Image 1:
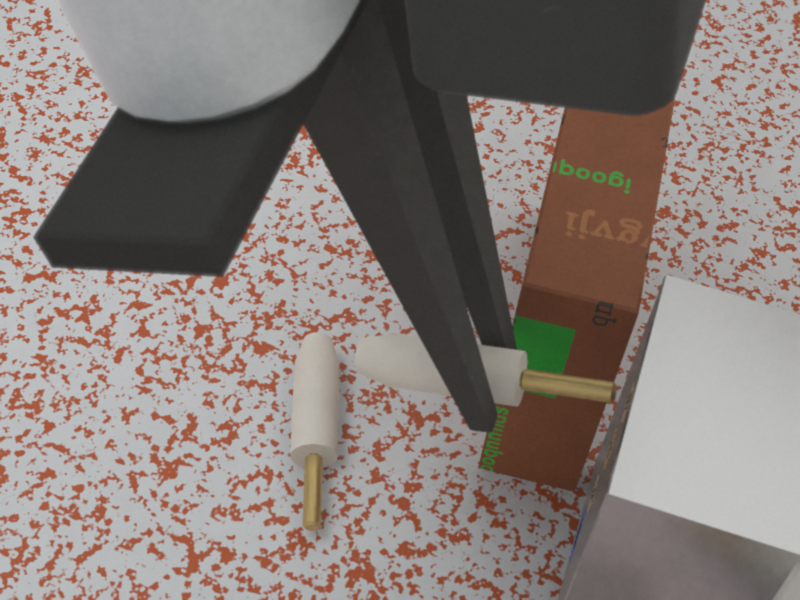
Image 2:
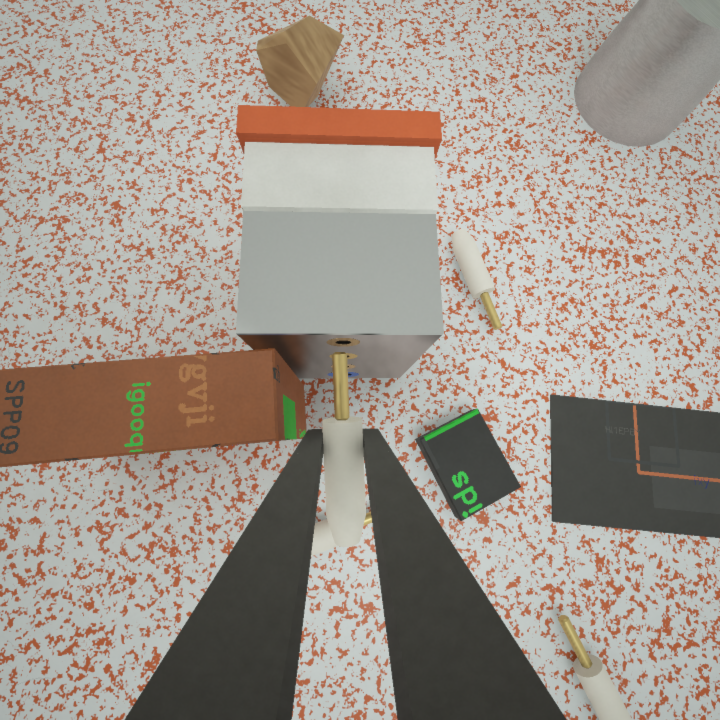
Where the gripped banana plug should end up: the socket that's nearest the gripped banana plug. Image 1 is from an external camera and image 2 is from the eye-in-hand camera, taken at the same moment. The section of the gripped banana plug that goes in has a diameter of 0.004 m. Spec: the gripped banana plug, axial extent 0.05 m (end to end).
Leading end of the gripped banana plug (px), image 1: (615, 392)
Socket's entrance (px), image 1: (628, 401)
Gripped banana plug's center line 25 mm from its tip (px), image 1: (485, 373)
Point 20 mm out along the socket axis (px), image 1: (524, 369)
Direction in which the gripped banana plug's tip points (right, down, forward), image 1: [0.96, 0.13, -0.27]
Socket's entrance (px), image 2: (343, 342)
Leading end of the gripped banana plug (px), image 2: (339, 352)
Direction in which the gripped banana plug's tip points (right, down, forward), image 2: [-0.04, -1.00, 0.00]
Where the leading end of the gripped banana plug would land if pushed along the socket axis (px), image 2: (339, 342)
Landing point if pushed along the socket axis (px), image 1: (629, 397)
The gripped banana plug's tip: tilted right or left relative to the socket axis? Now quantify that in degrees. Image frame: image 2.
2° left
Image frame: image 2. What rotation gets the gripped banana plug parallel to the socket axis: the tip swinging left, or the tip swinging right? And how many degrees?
2° right
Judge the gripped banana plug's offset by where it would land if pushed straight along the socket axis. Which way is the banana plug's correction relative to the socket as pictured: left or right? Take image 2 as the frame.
Right
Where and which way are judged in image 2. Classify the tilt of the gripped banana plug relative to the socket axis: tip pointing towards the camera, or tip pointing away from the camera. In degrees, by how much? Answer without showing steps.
12° towards
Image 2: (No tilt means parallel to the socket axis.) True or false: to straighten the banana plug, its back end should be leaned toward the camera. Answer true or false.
true
